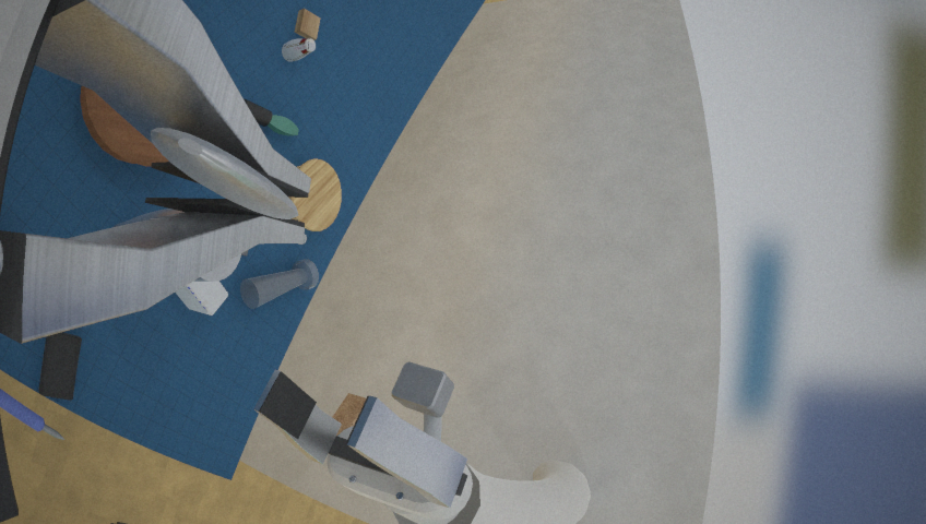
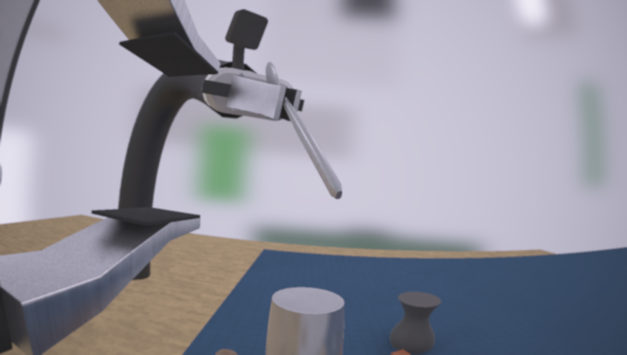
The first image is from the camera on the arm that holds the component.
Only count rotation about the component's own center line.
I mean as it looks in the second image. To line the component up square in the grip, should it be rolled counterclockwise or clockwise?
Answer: clockwise
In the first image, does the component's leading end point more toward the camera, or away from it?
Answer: away
